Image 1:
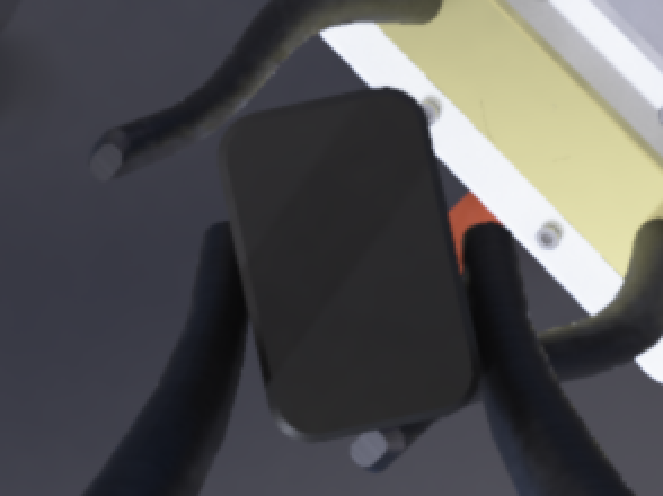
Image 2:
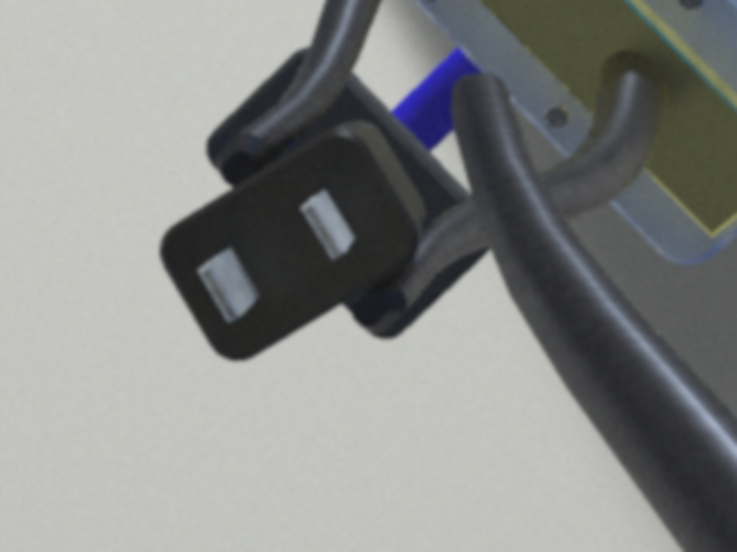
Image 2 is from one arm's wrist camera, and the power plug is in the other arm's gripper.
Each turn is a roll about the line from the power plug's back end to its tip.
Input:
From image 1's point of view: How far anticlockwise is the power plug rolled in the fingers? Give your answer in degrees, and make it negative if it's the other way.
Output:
12
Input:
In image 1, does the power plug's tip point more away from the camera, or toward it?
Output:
Away
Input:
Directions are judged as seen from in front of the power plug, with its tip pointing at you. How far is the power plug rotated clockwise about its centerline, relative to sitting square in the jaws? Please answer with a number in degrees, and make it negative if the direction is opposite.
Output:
12
